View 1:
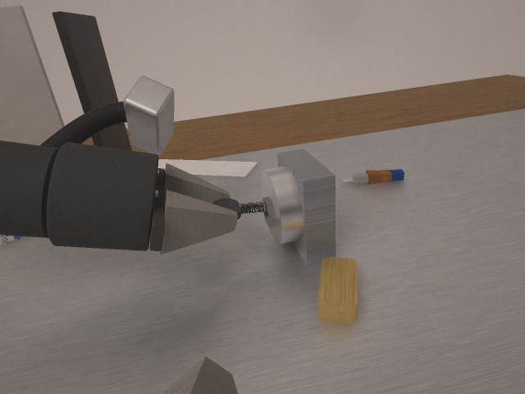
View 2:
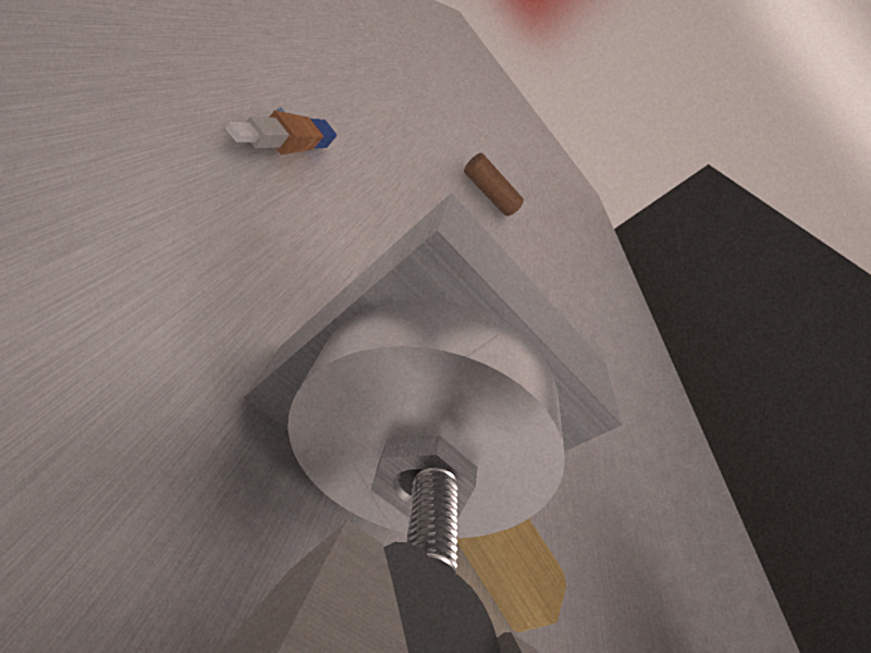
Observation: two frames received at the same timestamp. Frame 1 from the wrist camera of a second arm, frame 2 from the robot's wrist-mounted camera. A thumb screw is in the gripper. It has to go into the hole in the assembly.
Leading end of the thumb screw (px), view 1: (263, 206)
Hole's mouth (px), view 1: (265, 212)
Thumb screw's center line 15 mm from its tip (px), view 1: (241, 208)
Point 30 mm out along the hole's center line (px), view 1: (222, 221)
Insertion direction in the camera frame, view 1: [0.97, -0.19, 0.17]
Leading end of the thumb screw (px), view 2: (435, 482)
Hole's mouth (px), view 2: (421, 488)
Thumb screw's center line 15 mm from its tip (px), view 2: (430, 561)
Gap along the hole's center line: 0.9 mm
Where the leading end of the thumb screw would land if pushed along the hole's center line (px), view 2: (436, 478)
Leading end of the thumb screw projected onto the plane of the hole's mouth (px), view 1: (264, 206)
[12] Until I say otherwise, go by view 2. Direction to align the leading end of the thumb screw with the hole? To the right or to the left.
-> Left
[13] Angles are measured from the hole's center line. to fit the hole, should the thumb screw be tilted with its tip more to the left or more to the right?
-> right
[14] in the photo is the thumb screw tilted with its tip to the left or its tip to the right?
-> left
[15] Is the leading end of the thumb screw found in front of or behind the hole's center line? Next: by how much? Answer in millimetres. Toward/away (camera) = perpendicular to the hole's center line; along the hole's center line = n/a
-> 3.8 mm in front
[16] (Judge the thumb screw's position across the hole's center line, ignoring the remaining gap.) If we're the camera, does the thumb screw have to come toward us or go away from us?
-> away from us
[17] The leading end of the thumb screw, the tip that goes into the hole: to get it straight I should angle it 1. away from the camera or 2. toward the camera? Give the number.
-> 2
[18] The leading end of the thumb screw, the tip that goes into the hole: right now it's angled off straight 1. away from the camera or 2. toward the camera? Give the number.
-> 1
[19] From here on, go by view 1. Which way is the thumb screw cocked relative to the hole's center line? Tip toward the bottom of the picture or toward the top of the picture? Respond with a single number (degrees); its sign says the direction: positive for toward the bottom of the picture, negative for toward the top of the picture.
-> 7
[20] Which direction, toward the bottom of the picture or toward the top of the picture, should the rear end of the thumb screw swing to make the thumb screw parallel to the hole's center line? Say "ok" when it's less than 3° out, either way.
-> Down
